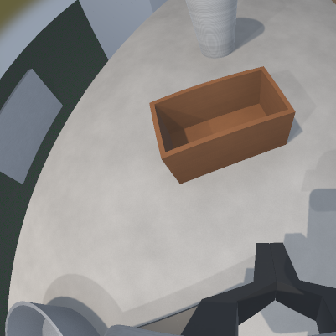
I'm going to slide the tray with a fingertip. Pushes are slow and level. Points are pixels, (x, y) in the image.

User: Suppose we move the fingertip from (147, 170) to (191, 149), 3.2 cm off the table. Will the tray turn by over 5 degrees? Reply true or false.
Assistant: true
